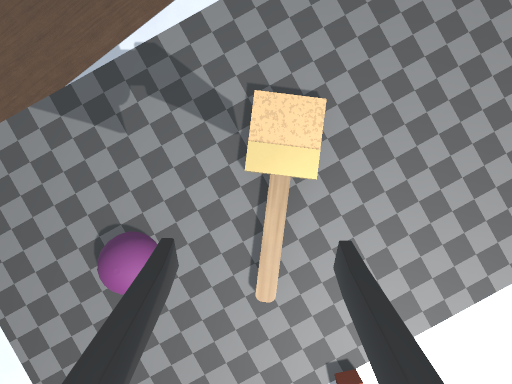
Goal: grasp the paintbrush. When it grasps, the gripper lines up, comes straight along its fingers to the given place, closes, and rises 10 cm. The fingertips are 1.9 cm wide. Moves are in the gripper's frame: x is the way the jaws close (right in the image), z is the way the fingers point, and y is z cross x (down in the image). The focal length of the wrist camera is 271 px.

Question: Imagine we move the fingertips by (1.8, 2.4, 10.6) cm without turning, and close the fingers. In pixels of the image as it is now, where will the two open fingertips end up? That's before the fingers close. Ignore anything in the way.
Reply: (232, 189) and (323, 190)

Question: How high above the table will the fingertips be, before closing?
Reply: 0.9 cm

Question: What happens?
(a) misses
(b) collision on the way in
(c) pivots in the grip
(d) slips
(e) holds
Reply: e

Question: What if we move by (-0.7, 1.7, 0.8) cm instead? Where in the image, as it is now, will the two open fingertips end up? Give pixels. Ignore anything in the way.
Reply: (171, 265) and (314, 267)

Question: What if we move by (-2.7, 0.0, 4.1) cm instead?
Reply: (151, 207) and (277, 209)

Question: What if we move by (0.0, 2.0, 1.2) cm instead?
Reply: (186, 263) and (325, 265)

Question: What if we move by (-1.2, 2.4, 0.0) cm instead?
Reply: (160, 285) and (306, 287)

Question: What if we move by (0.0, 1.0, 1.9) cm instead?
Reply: (187, 241) and (325, 243)

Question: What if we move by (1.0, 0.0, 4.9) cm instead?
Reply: (210, 201) and (332, 203)

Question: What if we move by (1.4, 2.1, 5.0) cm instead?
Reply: (219, 225) and (334, 227)

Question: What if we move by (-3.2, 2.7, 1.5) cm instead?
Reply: (136, 268) and (269, 270)
